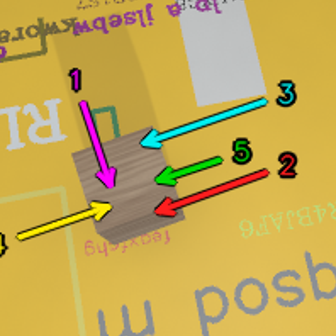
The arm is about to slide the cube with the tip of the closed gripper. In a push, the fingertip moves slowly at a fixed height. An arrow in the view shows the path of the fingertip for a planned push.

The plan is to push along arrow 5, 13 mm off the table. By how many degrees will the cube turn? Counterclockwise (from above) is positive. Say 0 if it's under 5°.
0
